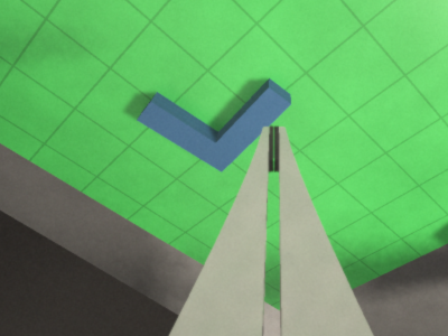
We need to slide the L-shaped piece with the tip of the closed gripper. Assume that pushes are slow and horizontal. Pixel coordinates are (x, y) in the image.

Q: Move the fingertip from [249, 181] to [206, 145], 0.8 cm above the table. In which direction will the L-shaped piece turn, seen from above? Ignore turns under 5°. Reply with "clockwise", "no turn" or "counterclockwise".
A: clockwise
